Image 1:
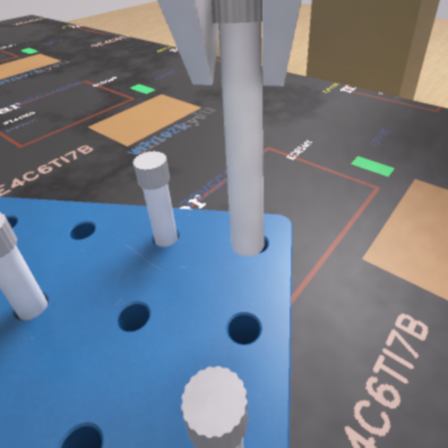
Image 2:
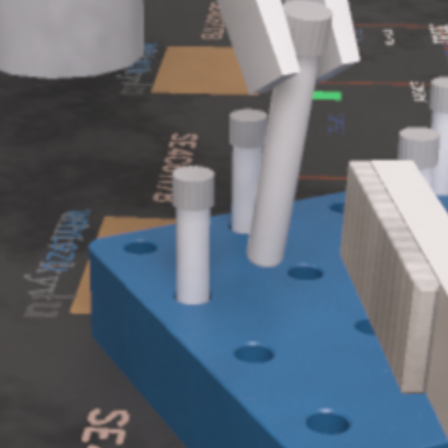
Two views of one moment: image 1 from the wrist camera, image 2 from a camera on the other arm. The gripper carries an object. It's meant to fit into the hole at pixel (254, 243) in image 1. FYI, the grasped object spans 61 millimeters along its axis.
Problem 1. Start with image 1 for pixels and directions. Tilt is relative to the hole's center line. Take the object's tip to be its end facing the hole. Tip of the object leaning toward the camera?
Yes
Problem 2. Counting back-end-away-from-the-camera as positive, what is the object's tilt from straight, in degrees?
11 degrees
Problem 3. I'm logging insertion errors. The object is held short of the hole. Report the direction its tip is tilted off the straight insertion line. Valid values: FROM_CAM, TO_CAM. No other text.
TO_CAM
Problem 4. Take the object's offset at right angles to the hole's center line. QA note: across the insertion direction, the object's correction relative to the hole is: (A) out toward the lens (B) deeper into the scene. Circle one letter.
B
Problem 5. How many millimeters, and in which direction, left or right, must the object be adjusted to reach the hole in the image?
2.1 mm, right
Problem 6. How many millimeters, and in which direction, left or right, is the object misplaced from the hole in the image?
2.1 mm, left
